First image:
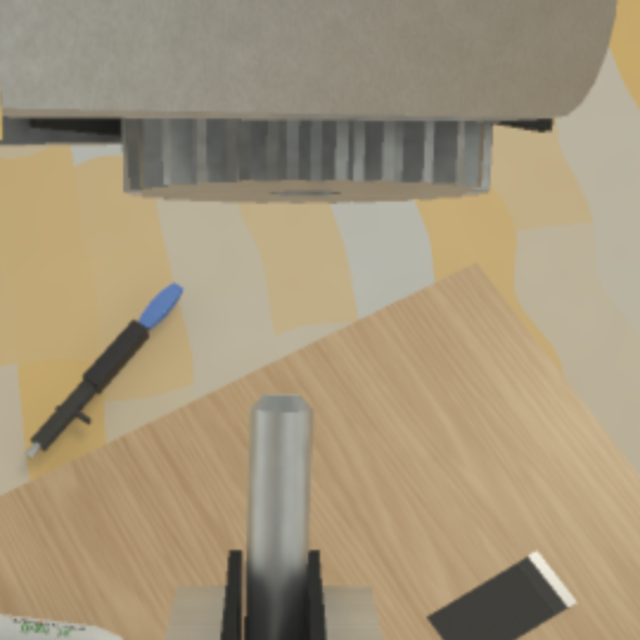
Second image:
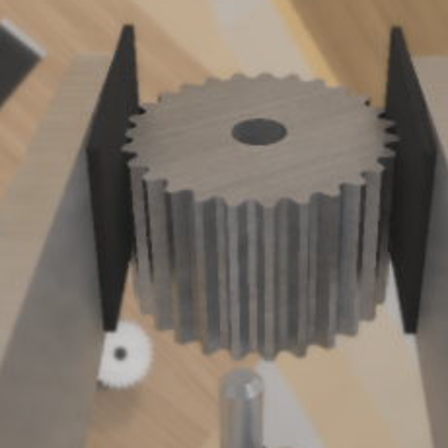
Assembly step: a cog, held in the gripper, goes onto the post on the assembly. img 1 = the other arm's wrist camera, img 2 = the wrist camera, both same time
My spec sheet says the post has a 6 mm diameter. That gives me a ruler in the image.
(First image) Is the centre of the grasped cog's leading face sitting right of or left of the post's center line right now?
right

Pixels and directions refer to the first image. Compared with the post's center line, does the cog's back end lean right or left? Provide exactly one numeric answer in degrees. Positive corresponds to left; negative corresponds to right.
1

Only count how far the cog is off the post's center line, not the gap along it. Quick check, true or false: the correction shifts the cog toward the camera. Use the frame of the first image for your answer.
False

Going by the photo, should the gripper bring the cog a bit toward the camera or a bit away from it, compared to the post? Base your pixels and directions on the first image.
A bit away from the camera, 2.2 mm.
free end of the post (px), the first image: [282, 394]
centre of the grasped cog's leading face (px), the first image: [305, 193]
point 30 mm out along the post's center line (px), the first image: [292, 27]
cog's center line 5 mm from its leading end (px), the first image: [306, 129]
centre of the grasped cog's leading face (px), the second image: [260, 275]
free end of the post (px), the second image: [240, 376]
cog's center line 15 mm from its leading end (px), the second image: [259, 170]
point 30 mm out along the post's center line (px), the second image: [239, 179]
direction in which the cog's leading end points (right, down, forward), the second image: [0.01, 0.86, 0.51]
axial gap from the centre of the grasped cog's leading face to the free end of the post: 17.0 mm
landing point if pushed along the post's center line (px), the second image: [259, 381]
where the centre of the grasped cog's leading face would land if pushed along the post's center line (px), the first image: [298, 397]

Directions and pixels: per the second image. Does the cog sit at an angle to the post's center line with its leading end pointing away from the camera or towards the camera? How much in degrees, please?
1° away
